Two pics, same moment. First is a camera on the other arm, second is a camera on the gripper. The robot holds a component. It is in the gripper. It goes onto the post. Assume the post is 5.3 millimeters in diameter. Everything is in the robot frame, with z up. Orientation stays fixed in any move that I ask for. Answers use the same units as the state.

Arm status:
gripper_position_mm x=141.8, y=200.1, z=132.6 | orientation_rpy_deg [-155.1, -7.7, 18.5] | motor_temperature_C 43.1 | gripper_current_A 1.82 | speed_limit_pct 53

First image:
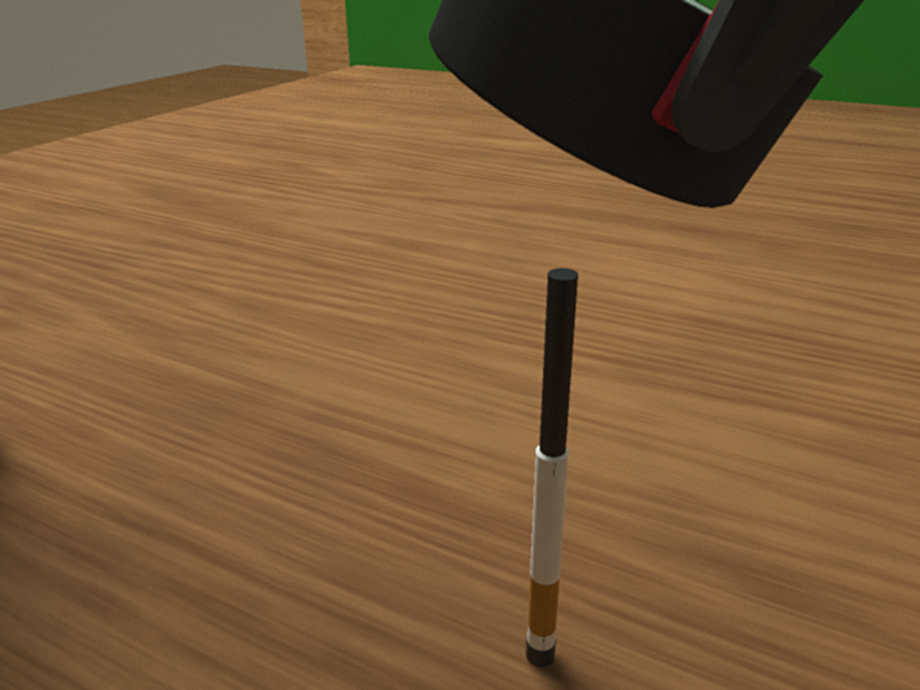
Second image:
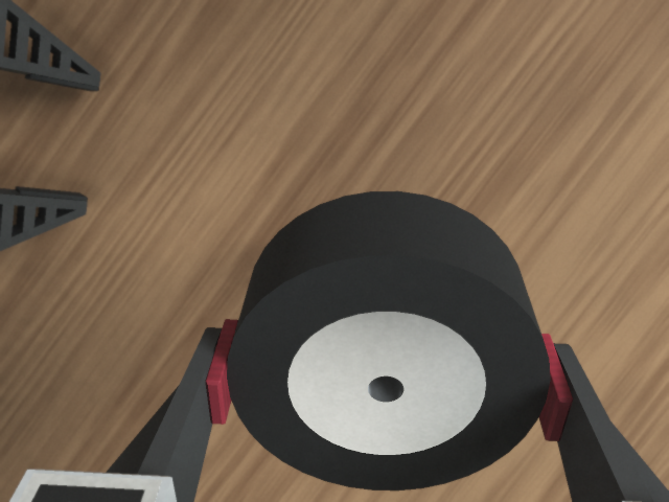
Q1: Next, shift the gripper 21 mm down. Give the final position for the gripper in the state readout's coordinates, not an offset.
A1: x=141.8, y=200.1, z=111.6
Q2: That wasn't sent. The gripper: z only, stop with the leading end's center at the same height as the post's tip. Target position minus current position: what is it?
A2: x=0.0, y=0.0, z=-28.0
